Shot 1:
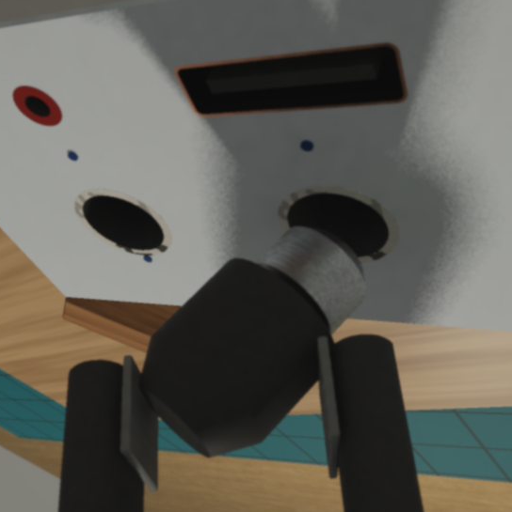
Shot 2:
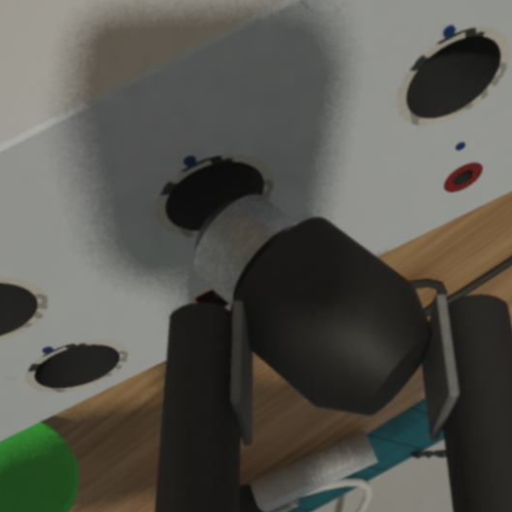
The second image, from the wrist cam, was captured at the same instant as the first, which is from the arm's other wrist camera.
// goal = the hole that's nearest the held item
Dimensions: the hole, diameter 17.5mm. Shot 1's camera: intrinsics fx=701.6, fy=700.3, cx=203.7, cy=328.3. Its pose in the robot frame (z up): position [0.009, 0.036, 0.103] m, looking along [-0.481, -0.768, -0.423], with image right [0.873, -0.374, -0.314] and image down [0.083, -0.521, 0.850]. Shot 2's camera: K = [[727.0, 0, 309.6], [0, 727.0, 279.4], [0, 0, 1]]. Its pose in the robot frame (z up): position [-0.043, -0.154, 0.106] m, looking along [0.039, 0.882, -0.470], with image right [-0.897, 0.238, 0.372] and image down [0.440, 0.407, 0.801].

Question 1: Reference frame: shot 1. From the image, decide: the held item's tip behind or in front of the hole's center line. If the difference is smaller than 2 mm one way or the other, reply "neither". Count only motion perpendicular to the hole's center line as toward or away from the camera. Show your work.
Shot 1: leading end at [334, 256], hole at [337, 227]
Shot 2: leading end at [221, 229], hole at [215, 197]
Let g be the gap along the axis, d the offset away from shot 1's camera, and s the offset to the right in shot 1
s ≈ 0.9 mm
In shot 1 it looks 4.7 mm out along the axis: 0.81 g + 0.59 d = 4.7
In shot 2 it looks 5.2 mm out along the axis: 0.8 g - 0.58 d - 0.16 s = 5.2
Solving: g = 6.2 mm, d = -0.6 mm
Answer: neither

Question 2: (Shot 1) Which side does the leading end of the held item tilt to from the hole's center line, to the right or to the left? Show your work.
Leading end at [334, 256]
30 mm back along its center line: [211, 383]
If it were straight, that would be at [286, 420]
The difference has a component of 83.6 px to the left
At about 6.65 px/mm, that's 83.6 / 6.65 = 12.6 mm
Its back end leans asin(12.6 / 30) = 25° that way, so its leading end points to the right
Answer: right

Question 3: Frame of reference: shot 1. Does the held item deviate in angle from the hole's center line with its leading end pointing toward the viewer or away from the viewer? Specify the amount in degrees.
5° toward

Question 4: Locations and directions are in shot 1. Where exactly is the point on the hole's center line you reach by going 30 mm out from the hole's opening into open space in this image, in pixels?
[290, 382]

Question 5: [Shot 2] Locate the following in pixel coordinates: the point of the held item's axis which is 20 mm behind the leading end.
[310, 301]

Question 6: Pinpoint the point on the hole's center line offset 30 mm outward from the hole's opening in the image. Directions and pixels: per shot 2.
[277, 347]

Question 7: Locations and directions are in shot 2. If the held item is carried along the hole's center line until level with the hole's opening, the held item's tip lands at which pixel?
[210, 201]

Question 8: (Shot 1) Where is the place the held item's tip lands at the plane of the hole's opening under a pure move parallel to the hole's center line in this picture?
[343, 226]
